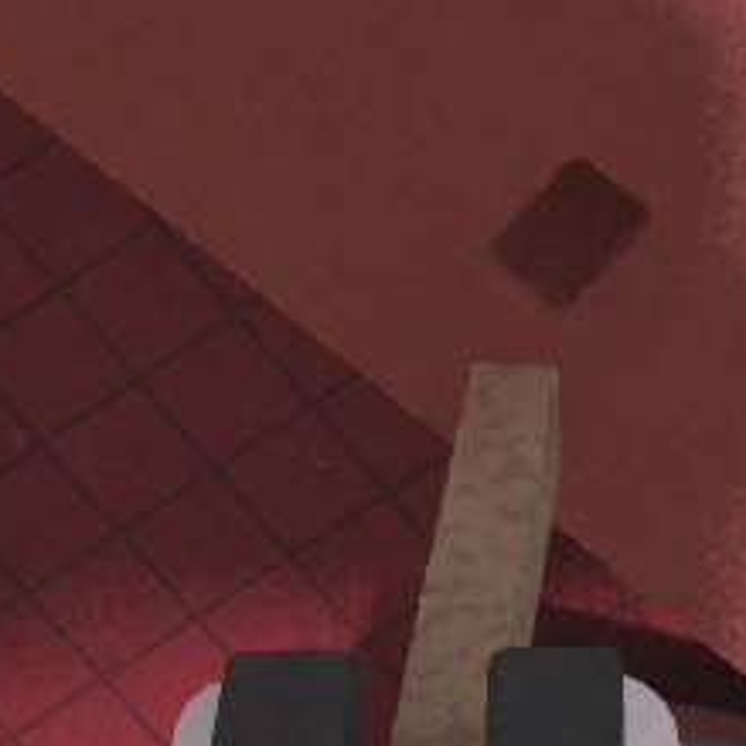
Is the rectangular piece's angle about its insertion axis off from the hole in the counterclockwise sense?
Yes.
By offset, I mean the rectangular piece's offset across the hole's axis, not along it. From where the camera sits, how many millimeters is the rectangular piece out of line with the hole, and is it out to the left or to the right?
2.8 mm, to the left
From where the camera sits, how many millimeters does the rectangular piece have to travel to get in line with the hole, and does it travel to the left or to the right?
2.8 mm, to the right
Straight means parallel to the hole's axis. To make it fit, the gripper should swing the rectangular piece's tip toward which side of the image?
Left
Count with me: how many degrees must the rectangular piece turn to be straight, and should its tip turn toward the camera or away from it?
8 degrees, away from the camera.
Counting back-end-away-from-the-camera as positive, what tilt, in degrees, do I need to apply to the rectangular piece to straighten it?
-8 degrees
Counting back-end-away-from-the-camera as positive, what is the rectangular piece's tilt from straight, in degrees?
8 degrees
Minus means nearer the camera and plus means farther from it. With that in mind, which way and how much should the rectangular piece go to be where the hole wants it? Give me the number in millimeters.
-9.3 mm
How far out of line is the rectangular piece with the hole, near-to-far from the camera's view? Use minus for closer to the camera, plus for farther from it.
+9.3 mm
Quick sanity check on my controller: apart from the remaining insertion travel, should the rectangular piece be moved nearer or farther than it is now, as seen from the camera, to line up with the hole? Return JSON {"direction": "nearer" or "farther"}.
{"direction": "nearer"}
